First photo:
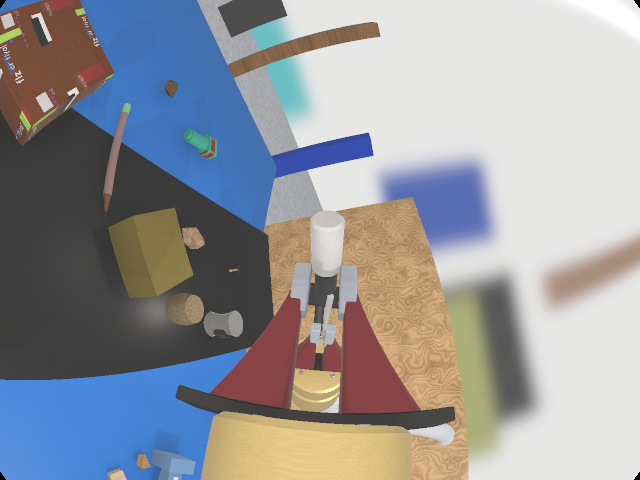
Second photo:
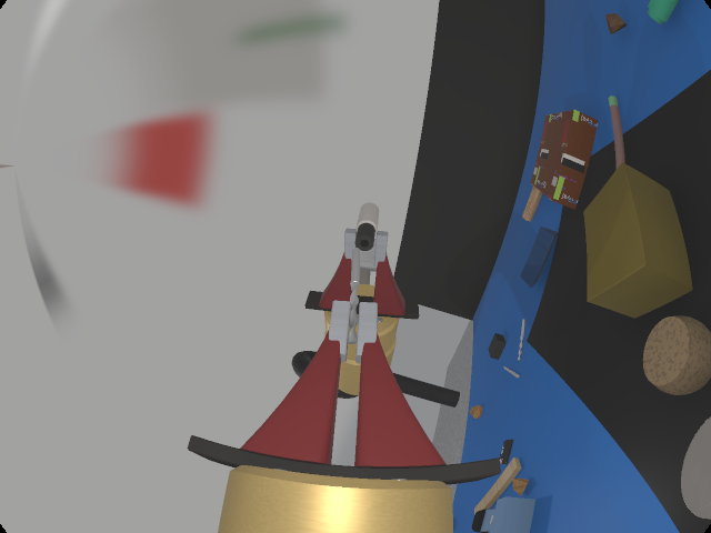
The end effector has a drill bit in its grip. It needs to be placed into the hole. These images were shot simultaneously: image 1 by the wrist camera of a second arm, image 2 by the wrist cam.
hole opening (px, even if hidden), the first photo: (325, 286)
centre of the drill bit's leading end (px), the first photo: (330, 295)
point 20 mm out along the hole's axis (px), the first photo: (325, 304)
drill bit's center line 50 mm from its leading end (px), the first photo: (323, 331)
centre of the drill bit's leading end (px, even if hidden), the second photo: (356, 250)
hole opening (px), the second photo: (364, 243)
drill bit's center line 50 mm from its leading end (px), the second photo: (353, 315)
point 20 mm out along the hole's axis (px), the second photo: (361, 260)
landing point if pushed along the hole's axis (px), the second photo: (359, 232)
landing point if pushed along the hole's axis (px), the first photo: (332, 276)

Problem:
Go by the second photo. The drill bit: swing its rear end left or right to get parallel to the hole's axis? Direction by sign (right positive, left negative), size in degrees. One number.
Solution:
-5

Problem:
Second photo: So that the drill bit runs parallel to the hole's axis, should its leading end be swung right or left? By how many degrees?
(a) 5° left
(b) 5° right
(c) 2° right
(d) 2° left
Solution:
b

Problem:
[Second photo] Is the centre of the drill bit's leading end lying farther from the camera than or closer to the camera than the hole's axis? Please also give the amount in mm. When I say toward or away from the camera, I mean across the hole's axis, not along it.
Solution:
closer, 8.1 mm

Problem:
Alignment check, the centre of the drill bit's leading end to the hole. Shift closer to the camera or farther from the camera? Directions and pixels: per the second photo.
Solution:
farther

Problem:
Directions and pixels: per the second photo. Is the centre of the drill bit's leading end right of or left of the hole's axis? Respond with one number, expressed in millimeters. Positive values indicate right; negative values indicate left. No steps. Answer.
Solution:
-4.4

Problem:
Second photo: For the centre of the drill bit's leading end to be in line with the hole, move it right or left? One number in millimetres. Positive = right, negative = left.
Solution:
+4.4

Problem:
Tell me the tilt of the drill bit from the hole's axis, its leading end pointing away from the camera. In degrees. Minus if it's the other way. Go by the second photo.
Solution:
-2

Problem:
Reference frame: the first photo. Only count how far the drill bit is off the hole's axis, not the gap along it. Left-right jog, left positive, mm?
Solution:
3.6 mm

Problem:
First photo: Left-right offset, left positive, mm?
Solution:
-3.6 mm
